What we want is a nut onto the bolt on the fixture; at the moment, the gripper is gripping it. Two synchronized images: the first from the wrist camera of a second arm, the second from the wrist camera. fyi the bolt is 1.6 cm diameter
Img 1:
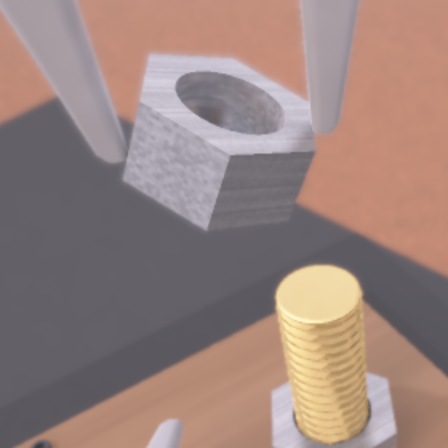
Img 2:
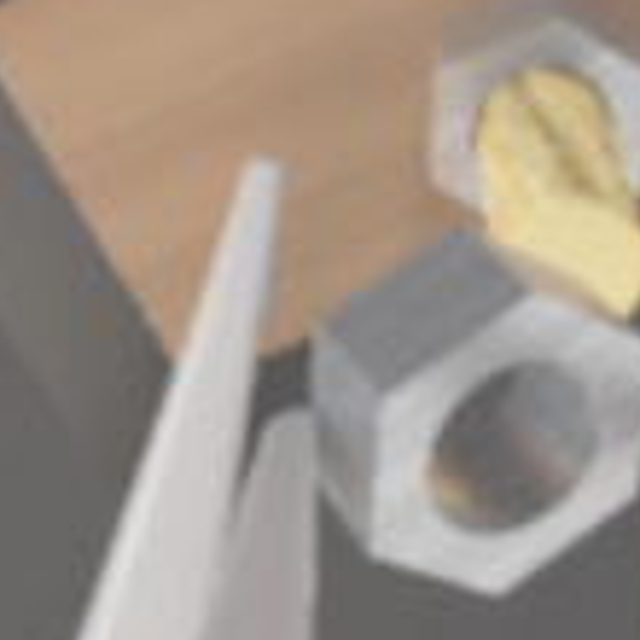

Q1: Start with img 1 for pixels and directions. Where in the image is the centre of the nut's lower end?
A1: (209, 176)
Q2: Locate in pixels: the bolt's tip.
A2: (318, 291)
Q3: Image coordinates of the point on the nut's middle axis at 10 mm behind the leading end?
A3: (225, 122)
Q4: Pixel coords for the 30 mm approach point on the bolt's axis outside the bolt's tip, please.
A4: (301, 148)
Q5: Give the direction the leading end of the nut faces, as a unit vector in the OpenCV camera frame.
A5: [-0.36, 0.70, 0.62]
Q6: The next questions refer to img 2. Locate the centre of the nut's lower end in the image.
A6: (441, 369)
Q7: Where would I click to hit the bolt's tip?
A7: (575, 271)
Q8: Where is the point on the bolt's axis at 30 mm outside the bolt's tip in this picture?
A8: (614, 434)
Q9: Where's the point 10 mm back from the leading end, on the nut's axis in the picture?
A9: (495, 426)
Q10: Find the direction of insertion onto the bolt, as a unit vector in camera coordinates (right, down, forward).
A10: [0.00, -0.43, 0.90]
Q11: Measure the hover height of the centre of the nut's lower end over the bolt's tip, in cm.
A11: 2.5 cm
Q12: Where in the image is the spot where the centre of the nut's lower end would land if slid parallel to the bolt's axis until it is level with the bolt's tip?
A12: (430, 239)
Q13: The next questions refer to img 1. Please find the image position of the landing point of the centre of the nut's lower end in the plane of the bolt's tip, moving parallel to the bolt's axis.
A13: (234, 290)
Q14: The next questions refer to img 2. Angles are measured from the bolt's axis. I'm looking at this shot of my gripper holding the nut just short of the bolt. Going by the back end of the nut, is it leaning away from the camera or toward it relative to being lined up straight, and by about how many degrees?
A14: Away from the camera, 5°
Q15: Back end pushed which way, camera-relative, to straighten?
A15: Toward the camera.
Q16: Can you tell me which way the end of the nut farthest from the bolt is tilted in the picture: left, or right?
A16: Right
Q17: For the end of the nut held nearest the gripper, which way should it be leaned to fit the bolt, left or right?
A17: left
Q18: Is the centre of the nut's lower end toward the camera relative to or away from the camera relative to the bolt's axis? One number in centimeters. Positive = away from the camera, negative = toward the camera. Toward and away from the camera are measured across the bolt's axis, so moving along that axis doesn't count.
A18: -0.6
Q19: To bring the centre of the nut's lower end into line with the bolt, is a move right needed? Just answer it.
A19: yes
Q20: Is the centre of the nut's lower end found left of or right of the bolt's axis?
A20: left
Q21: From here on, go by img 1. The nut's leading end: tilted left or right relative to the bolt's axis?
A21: left
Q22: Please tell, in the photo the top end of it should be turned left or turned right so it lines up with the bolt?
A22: left
